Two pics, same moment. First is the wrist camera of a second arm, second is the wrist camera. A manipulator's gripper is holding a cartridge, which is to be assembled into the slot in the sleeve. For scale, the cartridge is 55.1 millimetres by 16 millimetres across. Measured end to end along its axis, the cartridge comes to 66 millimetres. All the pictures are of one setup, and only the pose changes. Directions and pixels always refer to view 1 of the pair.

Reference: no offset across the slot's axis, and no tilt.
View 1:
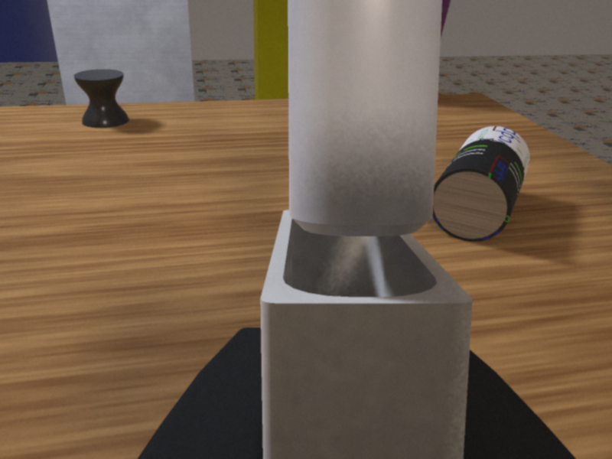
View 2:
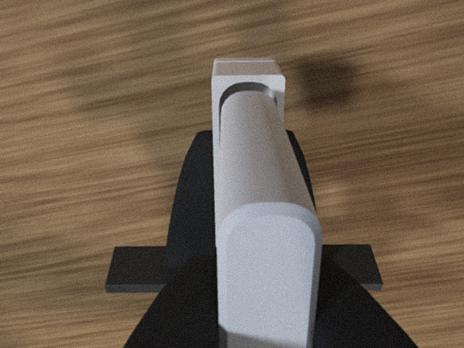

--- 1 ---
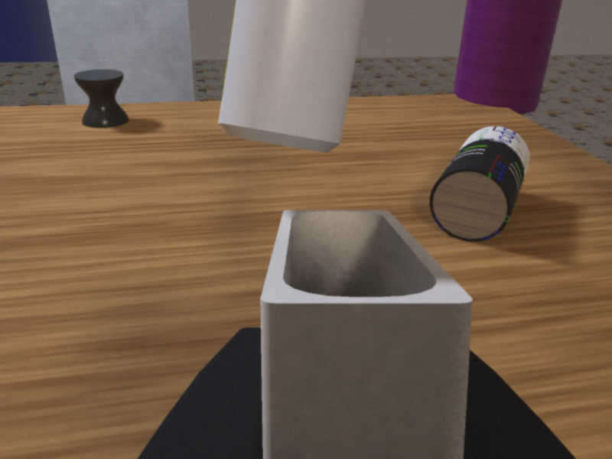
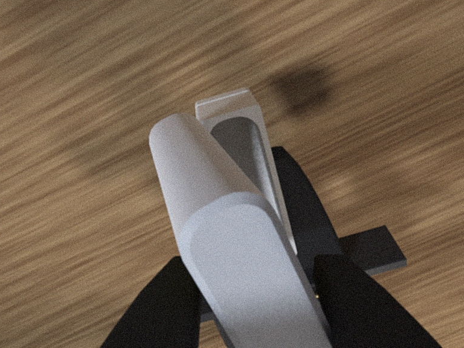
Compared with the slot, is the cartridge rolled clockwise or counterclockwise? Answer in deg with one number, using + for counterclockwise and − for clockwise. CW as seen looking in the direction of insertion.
+9
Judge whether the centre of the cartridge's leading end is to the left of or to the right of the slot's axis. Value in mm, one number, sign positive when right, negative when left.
-12.9
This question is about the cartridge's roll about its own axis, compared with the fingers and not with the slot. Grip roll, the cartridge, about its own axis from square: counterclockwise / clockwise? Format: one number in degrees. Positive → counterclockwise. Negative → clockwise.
+24
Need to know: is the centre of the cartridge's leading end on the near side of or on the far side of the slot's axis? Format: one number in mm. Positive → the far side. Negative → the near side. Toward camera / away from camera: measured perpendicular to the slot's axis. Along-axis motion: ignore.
+11.5
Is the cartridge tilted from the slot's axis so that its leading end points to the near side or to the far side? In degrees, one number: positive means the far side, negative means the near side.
-2
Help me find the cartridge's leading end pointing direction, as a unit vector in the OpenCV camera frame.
[-0.17, 0.97, 0.16]

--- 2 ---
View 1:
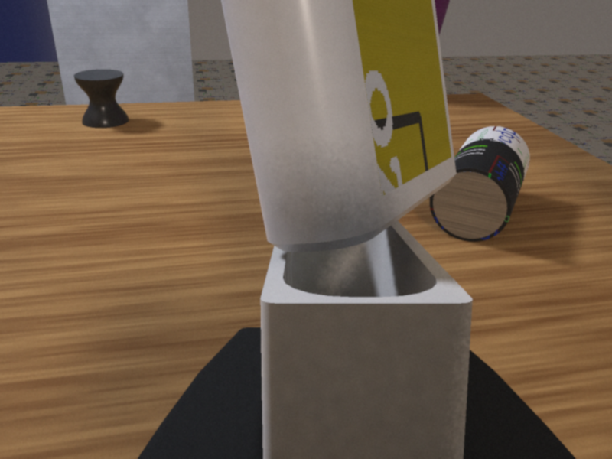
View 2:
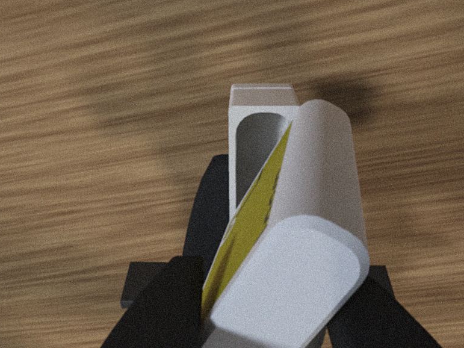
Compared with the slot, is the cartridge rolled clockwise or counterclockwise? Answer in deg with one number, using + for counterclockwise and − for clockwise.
-27
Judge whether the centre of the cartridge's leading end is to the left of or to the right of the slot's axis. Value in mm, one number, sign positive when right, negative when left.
+5.3
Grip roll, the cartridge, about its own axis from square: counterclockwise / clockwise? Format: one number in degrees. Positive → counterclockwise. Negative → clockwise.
-27
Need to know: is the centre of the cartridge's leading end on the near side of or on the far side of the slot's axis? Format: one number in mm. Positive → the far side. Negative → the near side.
+8.7
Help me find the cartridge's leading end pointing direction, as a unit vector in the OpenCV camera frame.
[0.17, 0.97, 0.18]
